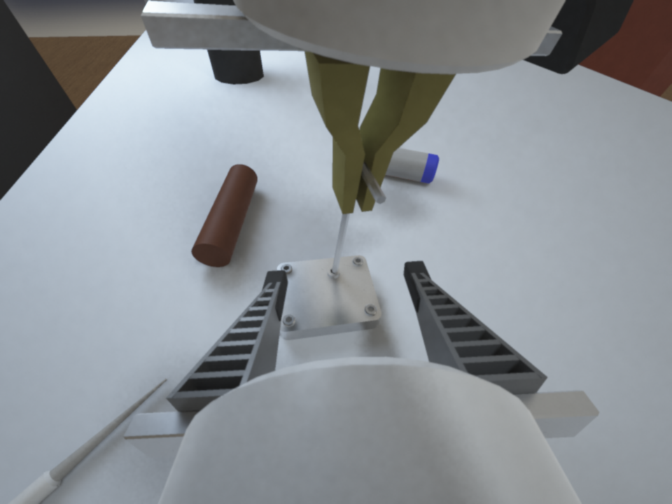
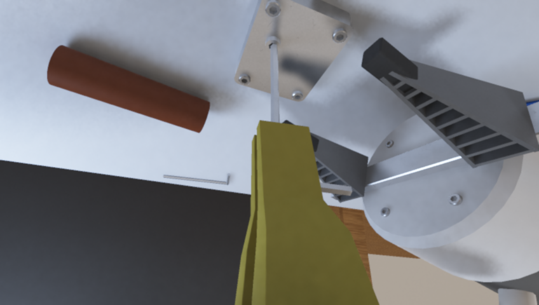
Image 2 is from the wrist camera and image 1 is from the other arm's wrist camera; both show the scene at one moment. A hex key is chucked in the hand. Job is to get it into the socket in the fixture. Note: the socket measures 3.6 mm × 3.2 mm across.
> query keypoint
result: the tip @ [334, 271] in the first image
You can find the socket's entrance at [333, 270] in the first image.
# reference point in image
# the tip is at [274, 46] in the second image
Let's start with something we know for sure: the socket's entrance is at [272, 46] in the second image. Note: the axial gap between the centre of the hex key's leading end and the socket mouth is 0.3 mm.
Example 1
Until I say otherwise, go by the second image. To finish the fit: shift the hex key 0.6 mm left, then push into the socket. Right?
Not yet. Tilt the hex key's tail end 2.0 degrees left and 4.8 degrees farther from the camera, pivoting on its tip. Roll it 6.2 degrees clockwise, as seen from its tail end. Then make that move, and push it straight in.
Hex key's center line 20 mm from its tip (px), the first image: [339, 247]
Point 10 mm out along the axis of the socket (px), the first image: [334, 259]
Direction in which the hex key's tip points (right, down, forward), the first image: [-0.12, 0.65, 0.75]
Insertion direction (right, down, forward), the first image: [-0.03, 0.65, 0.76]
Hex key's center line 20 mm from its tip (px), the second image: [274, 74]
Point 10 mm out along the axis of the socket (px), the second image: [272, 61]
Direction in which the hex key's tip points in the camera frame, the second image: [0.00, -0.82, 0.57]
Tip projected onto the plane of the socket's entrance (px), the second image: [274, 46]
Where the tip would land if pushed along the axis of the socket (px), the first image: [334, 271]
